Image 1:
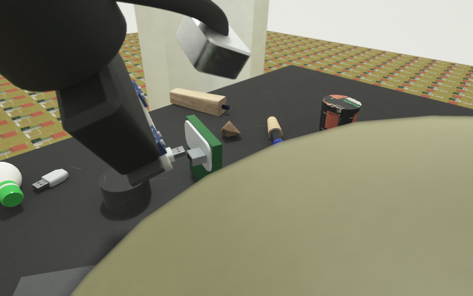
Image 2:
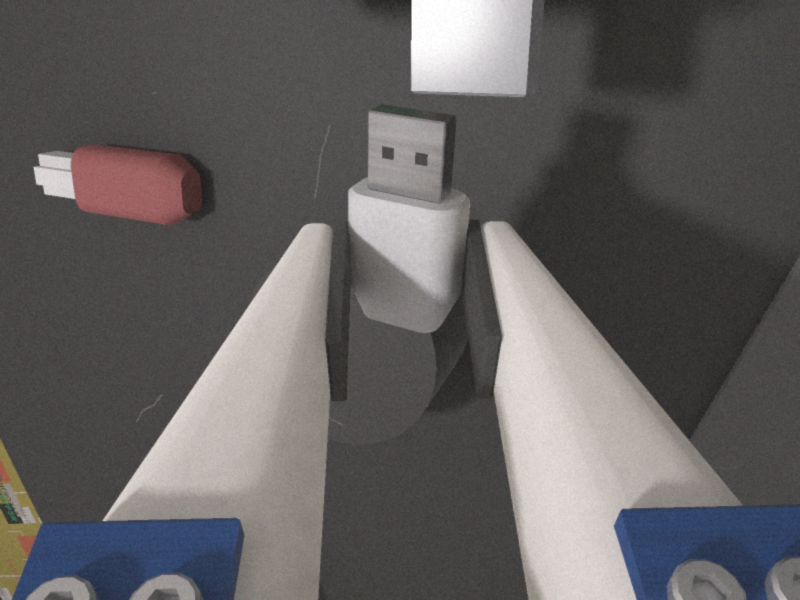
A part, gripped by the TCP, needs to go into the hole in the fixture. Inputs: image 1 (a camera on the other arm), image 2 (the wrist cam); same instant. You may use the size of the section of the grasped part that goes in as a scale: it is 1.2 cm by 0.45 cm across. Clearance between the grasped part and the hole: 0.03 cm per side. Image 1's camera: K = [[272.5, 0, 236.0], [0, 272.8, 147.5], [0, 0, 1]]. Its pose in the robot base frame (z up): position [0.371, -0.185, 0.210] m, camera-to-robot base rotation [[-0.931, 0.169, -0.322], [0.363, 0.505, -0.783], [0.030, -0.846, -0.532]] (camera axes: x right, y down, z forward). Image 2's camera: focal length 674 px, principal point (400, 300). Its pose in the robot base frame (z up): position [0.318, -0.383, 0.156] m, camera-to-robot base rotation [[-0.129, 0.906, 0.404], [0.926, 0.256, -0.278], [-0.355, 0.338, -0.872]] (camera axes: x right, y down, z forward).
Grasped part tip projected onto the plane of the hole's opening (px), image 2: (412, 94)
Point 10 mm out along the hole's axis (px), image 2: (472, 162)
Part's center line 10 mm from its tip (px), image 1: (174, 153)
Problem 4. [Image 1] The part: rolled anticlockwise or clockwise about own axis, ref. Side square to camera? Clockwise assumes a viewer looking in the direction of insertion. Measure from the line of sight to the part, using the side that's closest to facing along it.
Clockwise
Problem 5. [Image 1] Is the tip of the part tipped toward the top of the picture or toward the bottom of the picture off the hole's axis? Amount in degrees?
4 degrees up
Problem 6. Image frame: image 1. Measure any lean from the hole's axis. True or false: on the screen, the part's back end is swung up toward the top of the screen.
False
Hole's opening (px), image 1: (189, 158)
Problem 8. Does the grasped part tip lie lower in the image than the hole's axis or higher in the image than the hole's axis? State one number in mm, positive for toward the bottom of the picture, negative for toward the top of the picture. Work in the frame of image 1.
-9.2
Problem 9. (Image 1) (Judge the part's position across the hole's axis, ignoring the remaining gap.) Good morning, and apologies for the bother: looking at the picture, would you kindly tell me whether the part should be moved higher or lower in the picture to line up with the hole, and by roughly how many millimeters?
Lower, by 9.2 mm
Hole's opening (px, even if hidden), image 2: (475, 93)
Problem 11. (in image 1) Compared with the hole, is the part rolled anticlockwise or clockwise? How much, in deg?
4 degrees anticlockwise
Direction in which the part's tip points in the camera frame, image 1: [0.91, -0.31, 0.28]
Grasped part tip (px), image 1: (184, 150)
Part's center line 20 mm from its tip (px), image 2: (406, 239)
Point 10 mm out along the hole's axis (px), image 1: (180, 160)
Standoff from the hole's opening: 2.5 mm
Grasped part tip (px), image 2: (412, 112)
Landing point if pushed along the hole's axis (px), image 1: (186, 149)
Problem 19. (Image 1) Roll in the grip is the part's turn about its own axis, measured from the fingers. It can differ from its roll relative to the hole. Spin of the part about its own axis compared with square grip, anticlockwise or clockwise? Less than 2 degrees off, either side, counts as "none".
Anticlockwise
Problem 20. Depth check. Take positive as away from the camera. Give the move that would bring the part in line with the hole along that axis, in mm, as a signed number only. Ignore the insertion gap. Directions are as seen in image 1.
-2.7
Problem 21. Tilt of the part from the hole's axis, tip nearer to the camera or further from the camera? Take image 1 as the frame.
Nearer
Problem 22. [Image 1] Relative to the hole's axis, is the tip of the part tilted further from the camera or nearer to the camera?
Nearer
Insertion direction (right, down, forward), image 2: [0.00, -0.93, -0.36]
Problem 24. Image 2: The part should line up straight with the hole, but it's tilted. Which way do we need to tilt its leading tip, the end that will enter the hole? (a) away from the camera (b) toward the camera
a
